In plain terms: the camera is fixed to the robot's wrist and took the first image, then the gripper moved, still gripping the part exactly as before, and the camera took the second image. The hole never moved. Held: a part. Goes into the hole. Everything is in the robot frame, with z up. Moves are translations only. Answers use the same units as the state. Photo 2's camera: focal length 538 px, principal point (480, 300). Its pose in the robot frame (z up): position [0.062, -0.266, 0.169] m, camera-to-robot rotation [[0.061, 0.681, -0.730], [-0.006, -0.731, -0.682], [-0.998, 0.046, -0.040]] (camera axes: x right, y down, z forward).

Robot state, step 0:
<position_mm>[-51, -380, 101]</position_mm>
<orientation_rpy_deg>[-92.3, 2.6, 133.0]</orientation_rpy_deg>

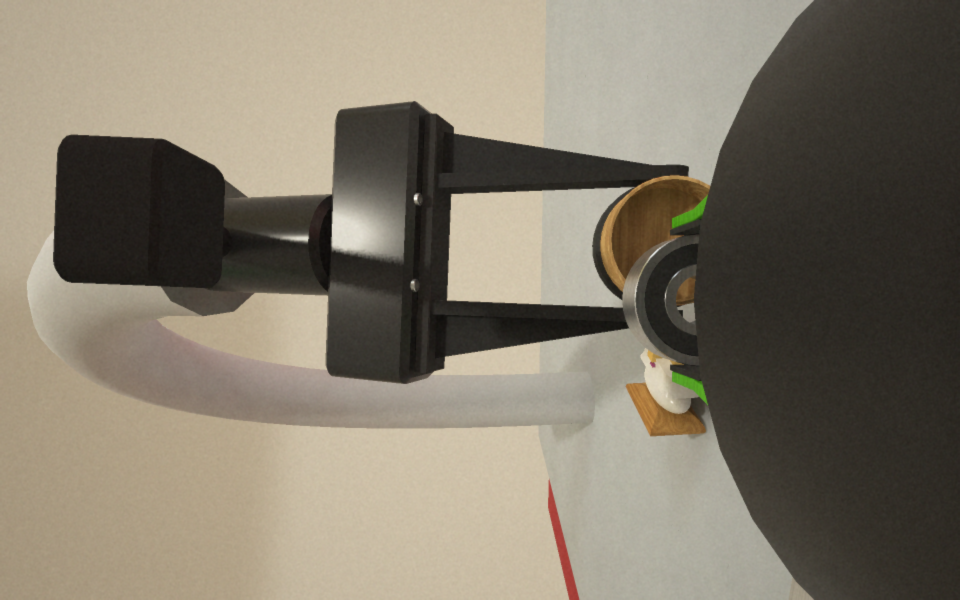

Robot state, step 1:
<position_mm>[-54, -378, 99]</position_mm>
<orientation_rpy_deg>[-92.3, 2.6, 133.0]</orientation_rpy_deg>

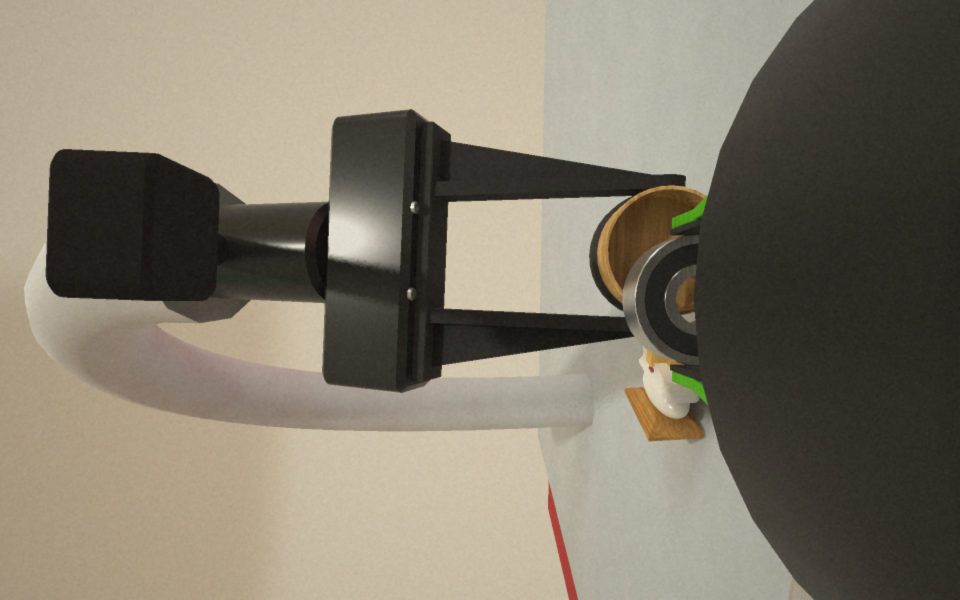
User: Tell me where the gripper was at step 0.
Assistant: [-51, -380, 101]
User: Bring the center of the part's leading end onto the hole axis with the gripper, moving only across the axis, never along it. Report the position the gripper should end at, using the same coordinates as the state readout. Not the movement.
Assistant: [-65, -367, 102]
